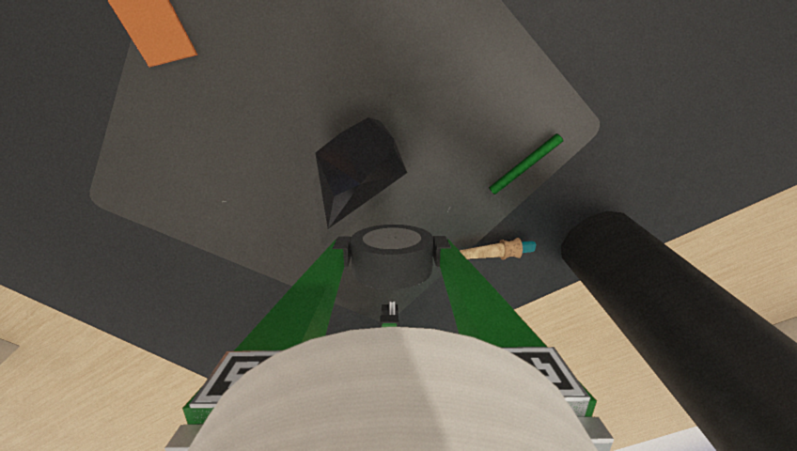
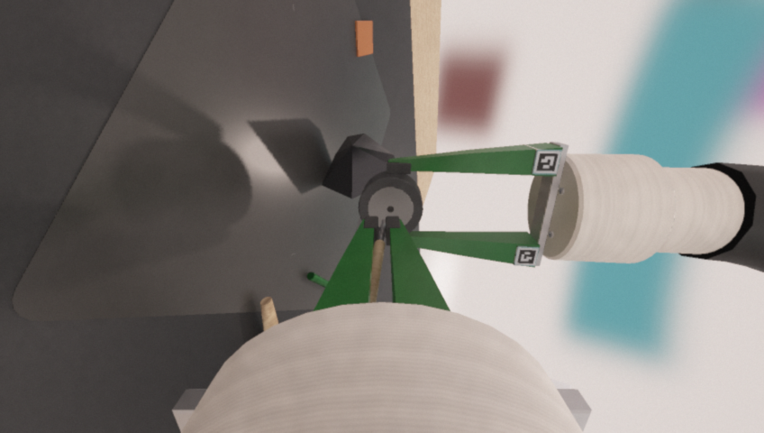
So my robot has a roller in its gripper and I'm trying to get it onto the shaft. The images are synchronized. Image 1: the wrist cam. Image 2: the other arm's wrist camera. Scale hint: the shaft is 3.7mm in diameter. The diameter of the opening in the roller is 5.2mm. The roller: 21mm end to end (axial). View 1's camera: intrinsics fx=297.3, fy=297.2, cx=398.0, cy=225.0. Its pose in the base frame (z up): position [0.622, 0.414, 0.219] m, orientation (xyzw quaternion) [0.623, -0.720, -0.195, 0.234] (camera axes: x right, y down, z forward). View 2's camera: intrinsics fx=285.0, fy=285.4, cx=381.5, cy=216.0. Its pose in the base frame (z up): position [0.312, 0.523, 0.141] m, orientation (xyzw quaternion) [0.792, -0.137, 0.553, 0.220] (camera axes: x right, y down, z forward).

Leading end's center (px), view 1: (392, 269)
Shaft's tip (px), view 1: (392, 300)
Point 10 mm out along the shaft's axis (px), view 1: (392, 287)
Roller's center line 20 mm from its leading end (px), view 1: (391, 239)
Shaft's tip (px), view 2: (384, 221)
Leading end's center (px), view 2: (390, 209)
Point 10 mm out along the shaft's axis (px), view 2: (385, 216)
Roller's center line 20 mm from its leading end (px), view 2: (391, 200)
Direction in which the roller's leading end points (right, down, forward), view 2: [-0.07, 0.38, -0.92]
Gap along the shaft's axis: 24 mm
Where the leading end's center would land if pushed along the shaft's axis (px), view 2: (388, 221)
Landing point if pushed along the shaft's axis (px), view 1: (392, 303)

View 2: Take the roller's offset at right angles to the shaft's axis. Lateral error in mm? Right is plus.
3 mm

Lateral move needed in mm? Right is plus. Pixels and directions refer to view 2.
-3 mm

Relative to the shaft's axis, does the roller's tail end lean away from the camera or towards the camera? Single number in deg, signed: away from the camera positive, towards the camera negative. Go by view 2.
-1
